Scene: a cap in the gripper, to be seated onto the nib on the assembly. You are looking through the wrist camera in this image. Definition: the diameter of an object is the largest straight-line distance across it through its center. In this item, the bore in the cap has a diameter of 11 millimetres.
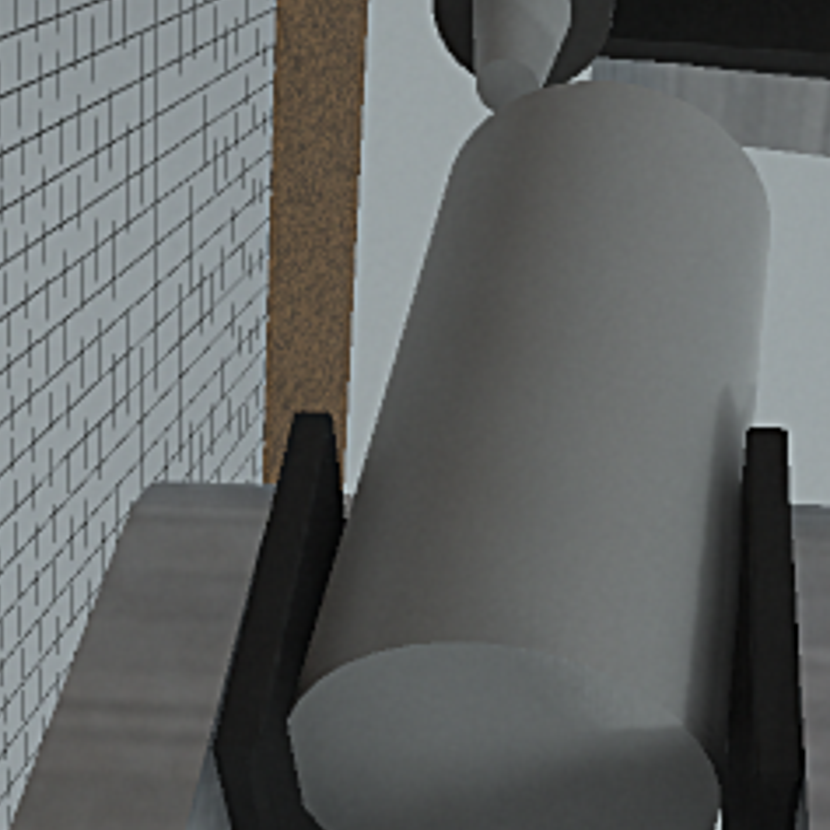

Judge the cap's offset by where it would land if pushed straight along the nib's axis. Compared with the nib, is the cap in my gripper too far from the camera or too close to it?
It's too close to the camera.

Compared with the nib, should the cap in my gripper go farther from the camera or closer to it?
It should go farther from the camera.

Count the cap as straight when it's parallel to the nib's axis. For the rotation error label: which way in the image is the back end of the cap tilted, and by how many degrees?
Left, 3.0°

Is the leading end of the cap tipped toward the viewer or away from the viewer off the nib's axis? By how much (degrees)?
toward, 1.4°

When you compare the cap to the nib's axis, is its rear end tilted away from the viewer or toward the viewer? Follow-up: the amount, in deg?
away, 1.4°
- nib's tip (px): (507, 87)
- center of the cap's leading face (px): (606, 222)
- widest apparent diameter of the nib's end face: 63 px
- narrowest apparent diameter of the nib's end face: 56 px
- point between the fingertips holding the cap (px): (541, 561)
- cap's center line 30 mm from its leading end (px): (500, 782)
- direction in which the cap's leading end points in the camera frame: [0.14, -0.75, 0.65]
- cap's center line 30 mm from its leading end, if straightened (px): (551, 776)
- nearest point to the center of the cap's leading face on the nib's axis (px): (482, 225)
